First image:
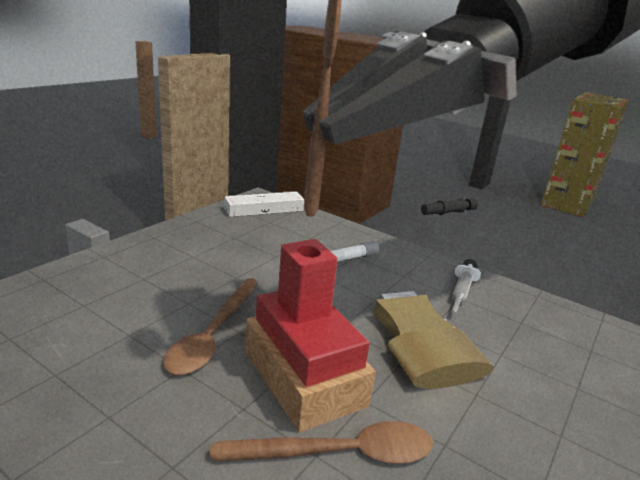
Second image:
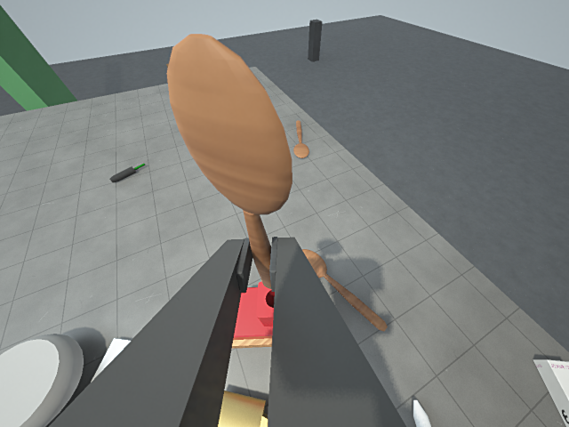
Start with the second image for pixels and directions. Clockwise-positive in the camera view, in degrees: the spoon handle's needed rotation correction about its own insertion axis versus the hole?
-26°
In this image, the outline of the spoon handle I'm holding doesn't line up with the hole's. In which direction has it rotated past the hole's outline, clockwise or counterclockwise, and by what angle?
Clockwise, 26°.
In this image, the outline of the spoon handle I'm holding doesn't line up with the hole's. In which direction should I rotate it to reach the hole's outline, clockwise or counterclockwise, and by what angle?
Counterclockwise, 26°.
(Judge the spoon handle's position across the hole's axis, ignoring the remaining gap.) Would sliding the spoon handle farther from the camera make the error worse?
Yes
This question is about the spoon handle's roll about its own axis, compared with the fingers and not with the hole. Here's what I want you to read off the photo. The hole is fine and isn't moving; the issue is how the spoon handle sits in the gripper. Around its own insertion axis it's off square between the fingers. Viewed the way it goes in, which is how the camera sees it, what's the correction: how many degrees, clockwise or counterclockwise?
26 degrees counterclockwise
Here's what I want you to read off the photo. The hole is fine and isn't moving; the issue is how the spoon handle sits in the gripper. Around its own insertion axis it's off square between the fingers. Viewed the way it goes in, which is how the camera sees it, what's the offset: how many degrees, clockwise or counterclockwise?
26 degrees clockwise
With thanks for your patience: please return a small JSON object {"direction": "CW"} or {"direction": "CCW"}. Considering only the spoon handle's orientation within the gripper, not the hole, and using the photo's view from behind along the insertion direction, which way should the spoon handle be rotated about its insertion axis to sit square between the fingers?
{"direction": "CCW"}
